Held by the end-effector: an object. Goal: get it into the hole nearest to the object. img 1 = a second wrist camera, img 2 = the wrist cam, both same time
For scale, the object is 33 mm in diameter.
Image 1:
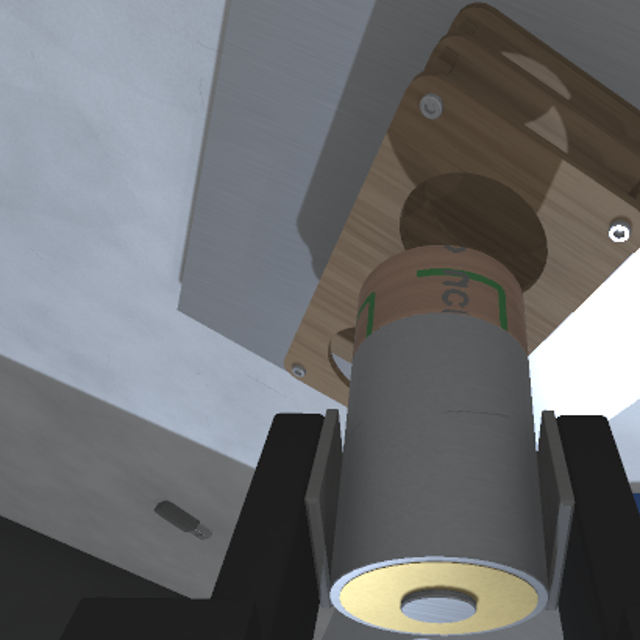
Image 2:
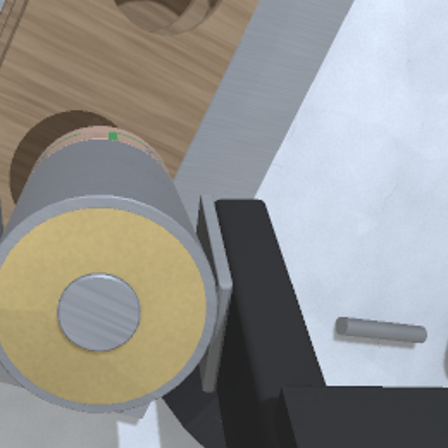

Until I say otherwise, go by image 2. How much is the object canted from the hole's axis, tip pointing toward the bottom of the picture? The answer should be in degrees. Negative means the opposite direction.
1
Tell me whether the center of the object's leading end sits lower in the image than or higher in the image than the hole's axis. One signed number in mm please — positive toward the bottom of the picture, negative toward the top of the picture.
0.0
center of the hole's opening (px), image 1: (471, 242)
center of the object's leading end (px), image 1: (440, 308)
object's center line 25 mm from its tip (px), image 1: (440, 409)
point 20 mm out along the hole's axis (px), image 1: (442, 304)
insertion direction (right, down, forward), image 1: [0.33, -0.78, 0.54]
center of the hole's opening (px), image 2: (74, 176)
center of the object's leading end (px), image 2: (99, 198)
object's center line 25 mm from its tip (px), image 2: (99, 232)
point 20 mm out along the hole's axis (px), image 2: (98, 197)
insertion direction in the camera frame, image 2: [-0.29, -0.30, 0.91]
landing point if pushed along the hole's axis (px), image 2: (74, 176)
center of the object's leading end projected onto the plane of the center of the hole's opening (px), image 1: (471, 242)
